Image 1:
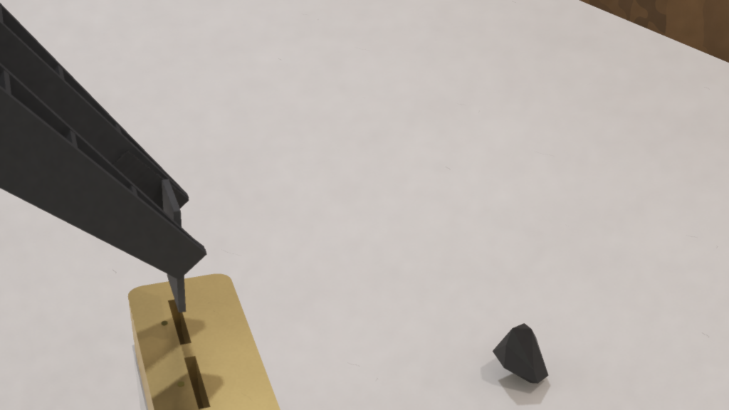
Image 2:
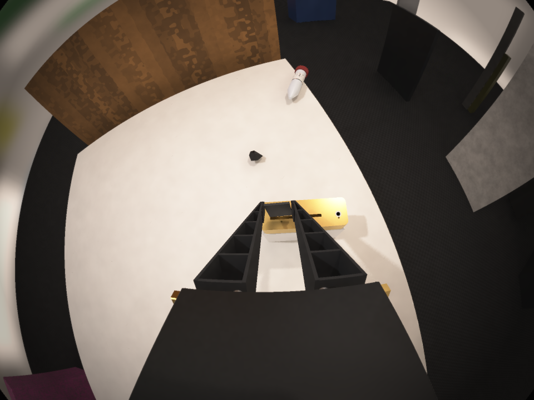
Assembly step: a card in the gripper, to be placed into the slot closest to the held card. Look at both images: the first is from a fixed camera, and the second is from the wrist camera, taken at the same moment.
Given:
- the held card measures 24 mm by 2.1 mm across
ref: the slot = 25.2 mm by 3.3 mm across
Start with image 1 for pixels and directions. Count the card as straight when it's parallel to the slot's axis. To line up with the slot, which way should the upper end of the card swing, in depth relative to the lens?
Toward the lens
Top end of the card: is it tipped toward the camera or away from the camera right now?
away
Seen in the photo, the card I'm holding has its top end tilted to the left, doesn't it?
No
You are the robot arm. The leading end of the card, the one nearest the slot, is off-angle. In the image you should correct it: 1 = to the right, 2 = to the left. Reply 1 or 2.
1
